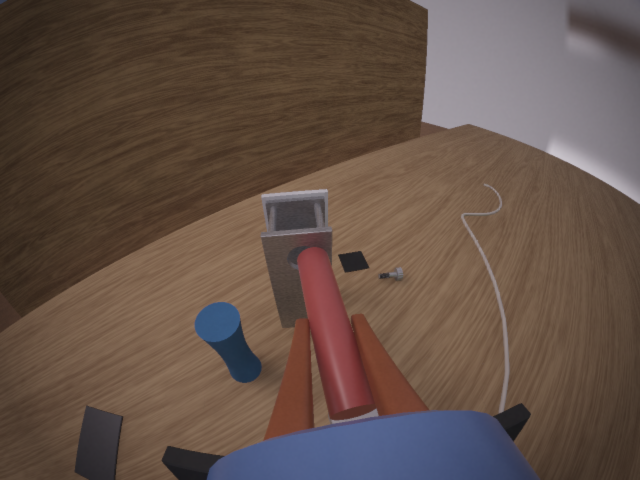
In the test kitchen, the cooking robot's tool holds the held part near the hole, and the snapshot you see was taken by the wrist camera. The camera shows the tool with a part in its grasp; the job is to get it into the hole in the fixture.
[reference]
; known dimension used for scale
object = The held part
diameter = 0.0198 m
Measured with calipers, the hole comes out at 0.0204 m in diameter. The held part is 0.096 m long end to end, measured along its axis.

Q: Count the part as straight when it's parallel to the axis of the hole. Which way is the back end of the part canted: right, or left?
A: It's canted right.

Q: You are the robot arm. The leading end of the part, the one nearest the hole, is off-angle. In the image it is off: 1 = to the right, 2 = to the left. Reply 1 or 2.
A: 2

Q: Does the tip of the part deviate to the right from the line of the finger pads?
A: no

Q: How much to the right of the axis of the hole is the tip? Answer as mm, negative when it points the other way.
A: 5.9

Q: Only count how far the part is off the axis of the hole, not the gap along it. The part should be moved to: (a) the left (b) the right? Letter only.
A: a

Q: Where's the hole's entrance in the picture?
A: (303, 258)

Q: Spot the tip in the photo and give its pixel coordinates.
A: (312, 259)

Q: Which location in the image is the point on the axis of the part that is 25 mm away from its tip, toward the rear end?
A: (320, 288)

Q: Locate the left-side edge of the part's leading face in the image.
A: (297, 261)

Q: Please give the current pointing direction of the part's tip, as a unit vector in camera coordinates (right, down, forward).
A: [-0.19, -0.57, 0.80]

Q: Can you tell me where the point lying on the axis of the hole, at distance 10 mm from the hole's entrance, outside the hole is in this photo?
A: (304, 269)

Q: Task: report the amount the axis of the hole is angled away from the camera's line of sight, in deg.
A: 42

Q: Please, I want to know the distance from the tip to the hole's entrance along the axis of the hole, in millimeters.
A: 1.0

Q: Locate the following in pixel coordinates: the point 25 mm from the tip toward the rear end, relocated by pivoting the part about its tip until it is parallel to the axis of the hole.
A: (316, 289)

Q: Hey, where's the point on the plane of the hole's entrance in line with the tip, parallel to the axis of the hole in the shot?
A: (312, 258)
